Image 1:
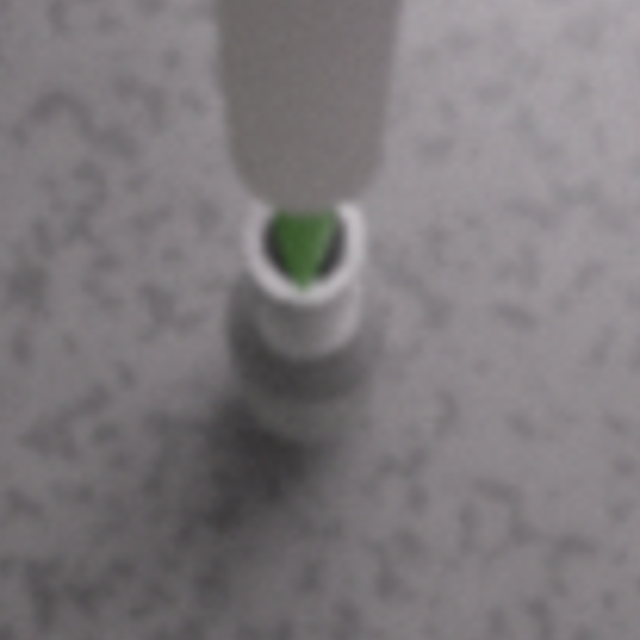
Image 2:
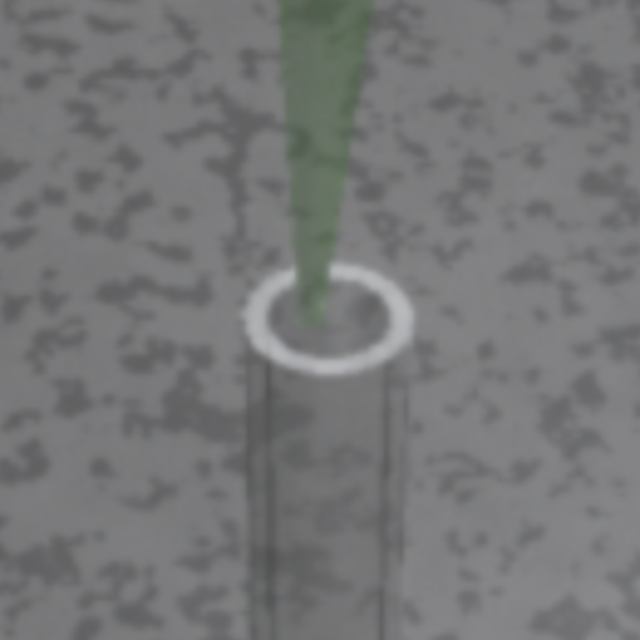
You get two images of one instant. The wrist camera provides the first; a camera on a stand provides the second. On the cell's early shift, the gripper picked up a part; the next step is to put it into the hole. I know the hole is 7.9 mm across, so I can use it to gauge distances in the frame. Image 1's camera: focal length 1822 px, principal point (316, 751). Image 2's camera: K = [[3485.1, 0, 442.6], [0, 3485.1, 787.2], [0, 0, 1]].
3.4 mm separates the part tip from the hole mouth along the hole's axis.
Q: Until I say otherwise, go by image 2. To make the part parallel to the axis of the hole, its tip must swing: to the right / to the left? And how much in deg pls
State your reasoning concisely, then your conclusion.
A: Tip at (310, 321)
20 mm back along its center line: (323, 33)
If it were straight, that would be at (310, 53)
The difference has a component of 13.5 px to the right
At about 17.39 px/mm, that's 13.5 / 17.39 = 0.8 mm
Its rear end leans asin(0.8 / 20) = 2° that way, so its tip points to the left
Answer: 2° right
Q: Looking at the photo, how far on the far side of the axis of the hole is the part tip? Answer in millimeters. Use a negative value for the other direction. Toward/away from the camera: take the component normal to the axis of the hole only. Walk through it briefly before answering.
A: Tip at (310, 321), hole at (328, 317)
Gap along the axis ≈ 3.4 mm
Pushed straight in, it lands at (310, 363)
Its miss has a component of 46.4 px nearer to the camera
Scale that way ≈ 10.49 px/mm
Offset = 46.4 / 10.49 = 4.4 mm
Answer: -4.4
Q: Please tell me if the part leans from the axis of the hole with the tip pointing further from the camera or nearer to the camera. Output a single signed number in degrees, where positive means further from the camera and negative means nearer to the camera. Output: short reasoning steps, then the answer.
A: If it were straight, the part would be seen about 50° from end-on
It's seen about 56° from end-on
Its rear end leans 56 - 50 = 6° further from the camera, so its tip points nearer to the camera
Answer: -6
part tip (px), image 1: (302, 285)
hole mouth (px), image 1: (304, 240)
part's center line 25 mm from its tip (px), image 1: (304, 182)
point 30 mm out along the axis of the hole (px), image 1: (301, 151)
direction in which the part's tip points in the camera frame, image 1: [-0.01, 0.05, 1.00]
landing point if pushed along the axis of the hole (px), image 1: (303, 293)
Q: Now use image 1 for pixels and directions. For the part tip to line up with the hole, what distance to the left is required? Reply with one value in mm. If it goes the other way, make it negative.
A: -0.1
